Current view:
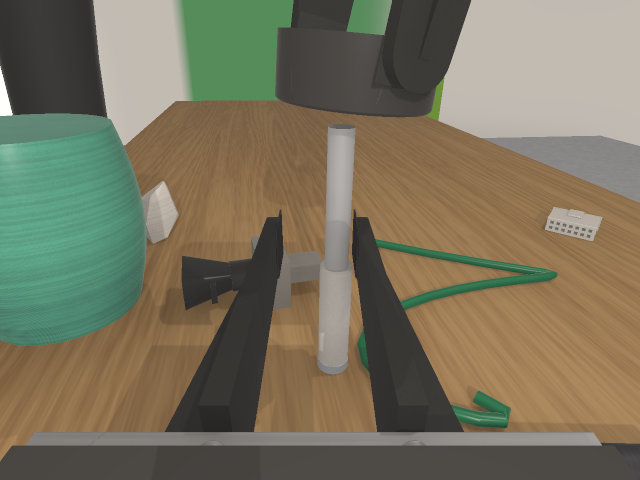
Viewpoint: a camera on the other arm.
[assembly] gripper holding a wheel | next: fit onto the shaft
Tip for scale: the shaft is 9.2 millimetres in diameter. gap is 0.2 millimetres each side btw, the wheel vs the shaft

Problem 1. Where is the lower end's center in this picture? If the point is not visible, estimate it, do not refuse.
(352, 103)
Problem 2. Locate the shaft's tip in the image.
(341, 126)
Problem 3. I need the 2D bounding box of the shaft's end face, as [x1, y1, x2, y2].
[327, 123, 355, 129]
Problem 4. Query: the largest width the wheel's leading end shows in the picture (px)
157
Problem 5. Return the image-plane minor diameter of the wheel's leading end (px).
19
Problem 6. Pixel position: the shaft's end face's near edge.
(341, 129)
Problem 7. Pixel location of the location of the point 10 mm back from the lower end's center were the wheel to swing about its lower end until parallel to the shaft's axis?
(354, 71)
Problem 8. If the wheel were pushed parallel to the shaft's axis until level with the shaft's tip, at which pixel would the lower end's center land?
(351, 125)
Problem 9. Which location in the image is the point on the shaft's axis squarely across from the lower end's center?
(342, 104)
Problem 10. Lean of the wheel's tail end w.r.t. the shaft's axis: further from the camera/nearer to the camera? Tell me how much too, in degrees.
0.8° further
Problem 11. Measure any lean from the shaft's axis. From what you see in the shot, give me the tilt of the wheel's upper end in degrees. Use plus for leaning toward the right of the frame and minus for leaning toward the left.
4.0°
